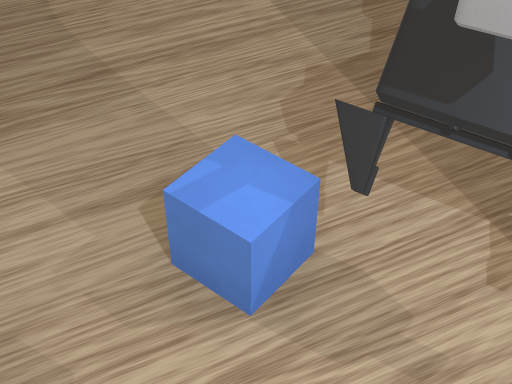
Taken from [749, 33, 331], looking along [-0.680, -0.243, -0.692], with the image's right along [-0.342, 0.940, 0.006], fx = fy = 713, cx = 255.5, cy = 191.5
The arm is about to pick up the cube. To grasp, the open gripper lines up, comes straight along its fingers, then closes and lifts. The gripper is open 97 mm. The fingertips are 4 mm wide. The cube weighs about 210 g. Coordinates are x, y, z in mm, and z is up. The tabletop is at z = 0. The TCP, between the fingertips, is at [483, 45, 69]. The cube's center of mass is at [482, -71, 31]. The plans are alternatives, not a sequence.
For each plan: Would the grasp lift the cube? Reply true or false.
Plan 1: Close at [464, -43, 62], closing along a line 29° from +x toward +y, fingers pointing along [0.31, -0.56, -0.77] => false
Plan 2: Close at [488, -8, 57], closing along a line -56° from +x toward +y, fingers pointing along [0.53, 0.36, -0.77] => false
